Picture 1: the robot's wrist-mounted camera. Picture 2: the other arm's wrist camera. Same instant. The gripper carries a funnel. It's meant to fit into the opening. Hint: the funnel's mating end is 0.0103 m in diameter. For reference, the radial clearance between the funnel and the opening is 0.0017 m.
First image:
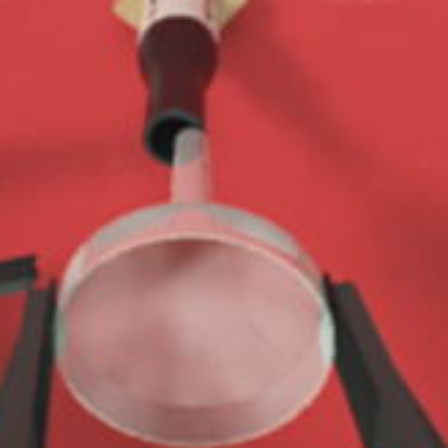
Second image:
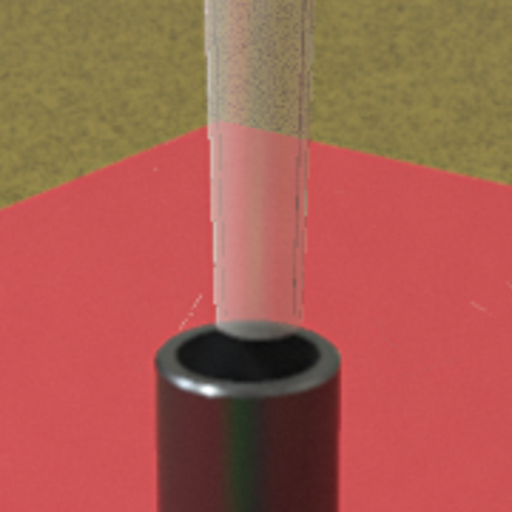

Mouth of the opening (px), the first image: (174,139)
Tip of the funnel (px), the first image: (192,142)
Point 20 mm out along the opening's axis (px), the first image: (172,177)
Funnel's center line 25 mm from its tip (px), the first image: (191,190)
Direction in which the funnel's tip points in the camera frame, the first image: [0.07, -0.50, 0.87]
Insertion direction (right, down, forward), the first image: [0.07, -0.50, 0.87]
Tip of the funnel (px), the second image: (259,321)
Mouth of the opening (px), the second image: (247,354)
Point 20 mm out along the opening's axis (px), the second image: (247,149)
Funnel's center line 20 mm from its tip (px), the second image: (259,119)
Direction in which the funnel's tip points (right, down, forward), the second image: [0.01, 0.92, 0.39]
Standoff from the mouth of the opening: 1.4 mm
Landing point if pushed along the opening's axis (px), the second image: (259,334)
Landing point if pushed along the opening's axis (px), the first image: (192,139)

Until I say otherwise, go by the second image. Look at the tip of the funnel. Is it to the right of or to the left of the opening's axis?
Right

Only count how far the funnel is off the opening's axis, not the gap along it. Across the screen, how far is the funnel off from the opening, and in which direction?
1.1 mm to the right

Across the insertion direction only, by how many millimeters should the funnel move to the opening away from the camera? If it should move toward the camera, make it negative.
-4.6 mm

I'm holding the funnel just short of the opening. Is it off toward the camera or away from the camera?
It's off away from the camera.
